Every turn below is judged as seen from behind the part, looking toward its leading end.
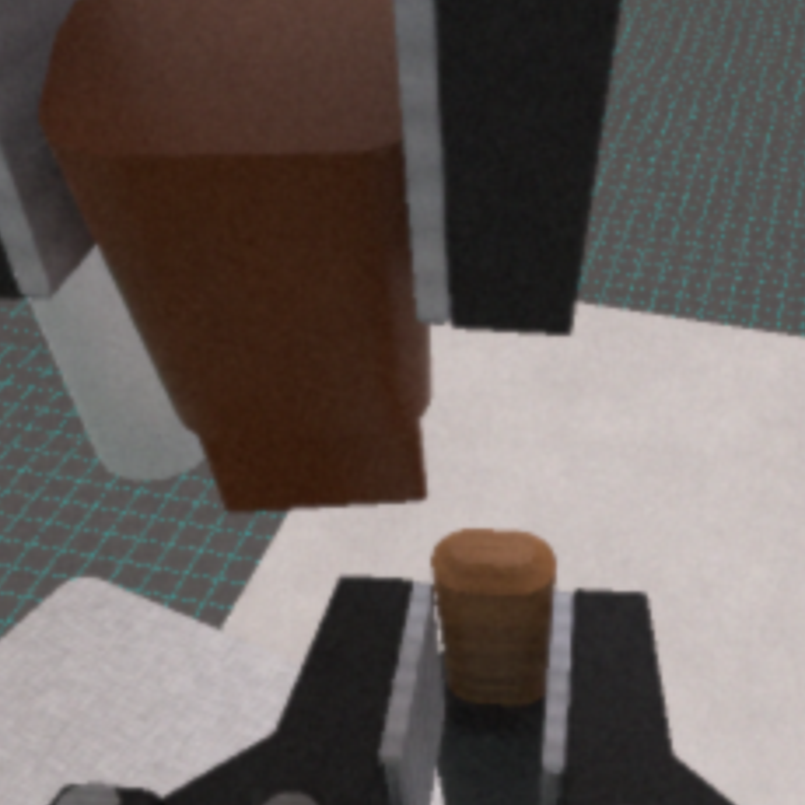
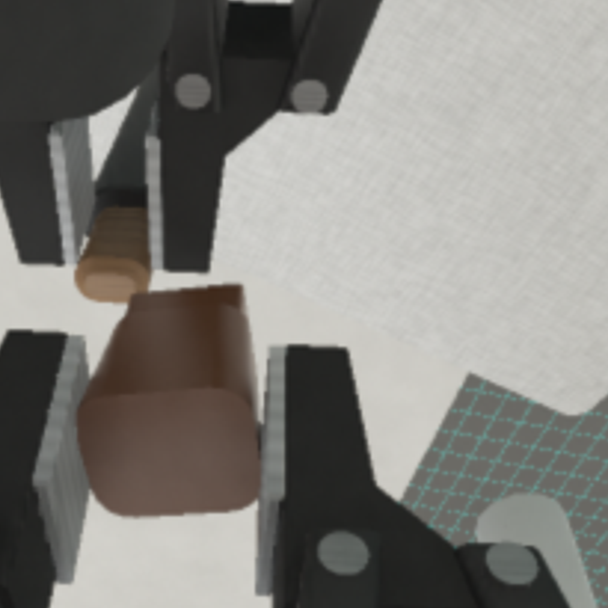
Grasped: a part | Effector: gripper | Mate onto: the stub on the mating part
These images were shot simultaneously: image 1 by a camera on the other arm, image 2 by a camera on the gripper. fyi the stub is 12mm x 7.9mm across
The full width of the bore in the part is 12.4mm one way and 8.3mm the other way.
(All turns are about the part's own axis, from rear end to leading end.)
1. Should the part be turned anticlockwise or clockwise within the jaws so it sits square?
clockwise

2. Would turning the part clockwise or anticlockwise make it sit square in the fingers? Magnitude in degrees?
clockwise, 10°

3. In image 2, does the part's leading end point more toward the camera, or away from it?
away
